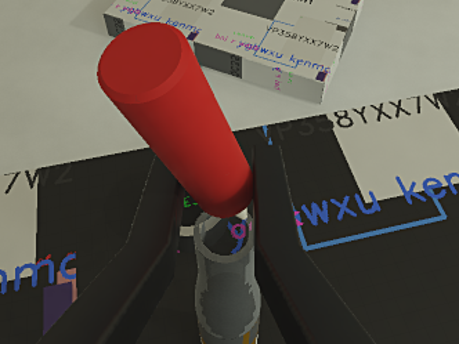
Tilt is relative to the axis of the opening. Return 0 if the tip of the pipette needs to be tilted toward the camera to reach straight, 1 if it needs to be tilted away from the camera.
0
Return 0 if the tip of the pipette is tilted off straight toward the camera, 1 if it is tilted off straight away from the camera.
1
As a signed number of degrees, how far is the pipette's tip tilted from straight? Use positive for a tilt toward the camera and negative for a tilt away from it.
-9°
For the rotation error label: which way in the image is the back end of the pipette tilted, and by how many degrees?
Left, 12°
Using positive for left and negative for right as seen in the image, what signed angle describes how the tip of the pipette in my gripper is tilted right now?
-12°
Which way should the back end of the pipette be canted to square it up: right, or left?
It should be canted right.
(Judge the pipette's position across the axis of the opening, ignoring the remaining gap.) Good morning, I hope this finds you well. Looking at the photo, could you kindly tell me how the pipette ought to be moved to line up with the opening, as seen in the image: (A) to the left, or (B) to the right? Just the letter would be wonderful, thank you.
A
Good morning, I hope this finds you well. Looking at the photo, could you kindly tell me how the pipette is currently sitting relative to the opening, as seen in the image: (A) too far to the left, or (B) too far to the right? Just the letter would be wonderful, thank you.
B
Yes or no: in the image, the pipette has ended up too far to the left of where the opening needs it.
No
